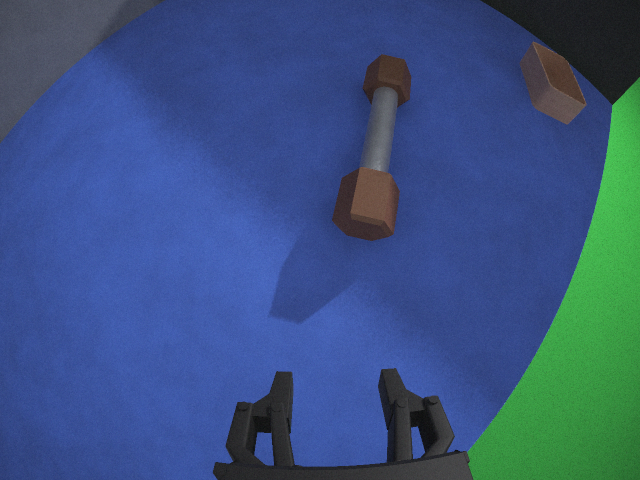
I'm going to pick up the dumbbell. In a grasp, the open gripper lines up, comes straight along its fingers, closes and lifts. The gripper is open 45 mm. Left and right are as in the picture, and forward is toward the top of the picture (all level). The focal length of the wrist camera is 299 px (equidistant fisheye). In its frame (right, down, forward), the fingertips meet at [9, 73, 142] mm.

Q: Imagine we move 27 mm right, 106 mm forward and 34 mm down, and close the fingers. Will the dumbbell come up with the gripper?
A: No.
